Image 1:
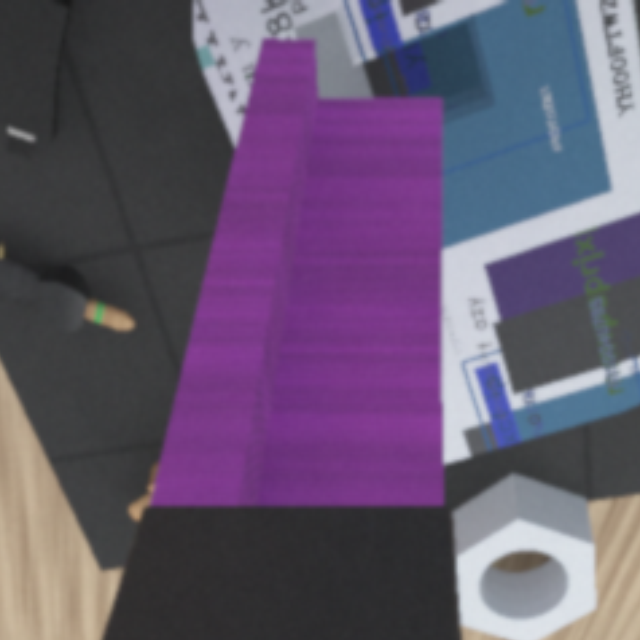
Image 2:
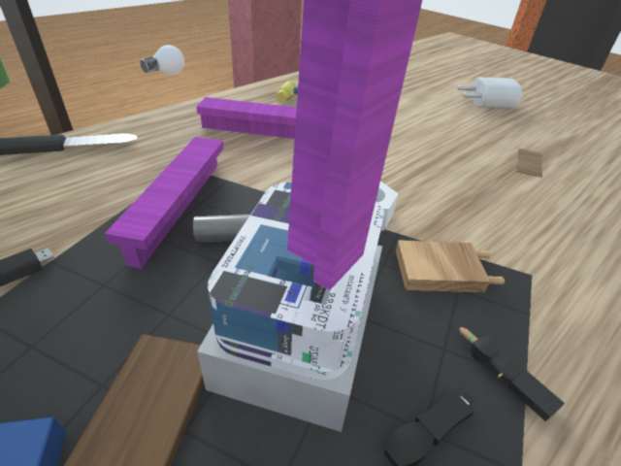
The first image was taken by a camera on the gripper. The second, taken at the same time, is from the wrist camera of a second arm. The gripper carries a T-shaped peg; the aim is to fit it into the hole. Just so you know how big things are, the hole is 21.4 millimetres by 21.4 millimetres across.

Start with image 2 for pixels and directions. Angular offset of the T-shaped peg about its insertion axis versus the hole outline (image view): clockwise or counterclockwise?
clockwise
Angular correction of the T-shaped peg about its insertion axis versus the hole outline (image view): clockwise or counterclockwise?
counterclockwise
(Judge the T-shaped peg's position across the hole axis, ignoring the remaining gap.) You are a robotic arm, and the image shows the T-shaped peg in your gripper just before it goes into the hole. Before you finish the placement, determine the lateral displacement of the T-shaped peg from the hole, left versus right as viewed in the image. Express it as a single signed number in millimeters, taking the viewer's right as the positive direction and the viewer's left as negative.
+5.2 mm
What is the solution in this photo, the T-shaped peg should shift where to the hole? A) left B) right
A
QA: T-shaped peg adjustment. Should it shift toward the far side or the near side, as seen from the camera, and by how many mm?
Far side, 1.4 mm
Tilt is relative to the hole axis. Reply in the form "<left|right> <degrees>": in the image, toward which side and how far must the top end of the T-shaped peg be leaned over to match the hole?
left 2
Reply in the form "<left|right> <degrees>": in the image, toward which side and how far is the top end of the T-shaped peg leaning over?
right 2
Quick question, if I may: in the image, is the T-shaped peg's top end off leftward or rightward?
It is off 2° rightward.
